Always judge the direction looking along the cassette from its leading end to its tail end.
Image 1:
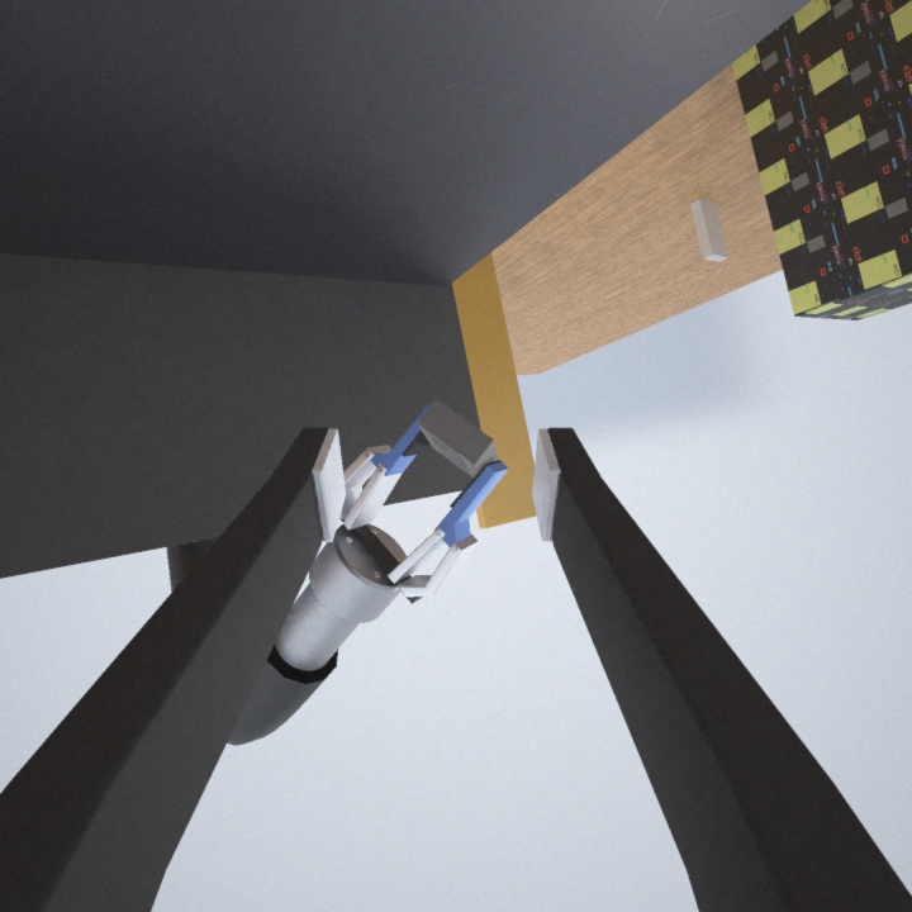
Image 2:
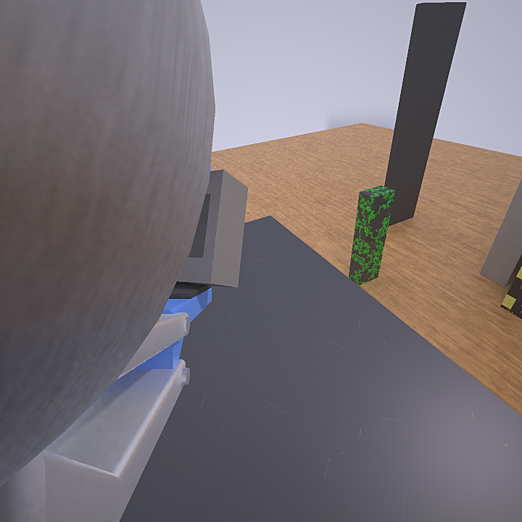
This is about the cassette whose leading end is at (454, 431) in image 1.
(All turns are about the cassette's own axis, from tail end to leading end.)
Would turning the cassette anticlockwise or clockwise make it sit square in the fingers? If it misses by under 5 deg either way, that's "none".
clockwise
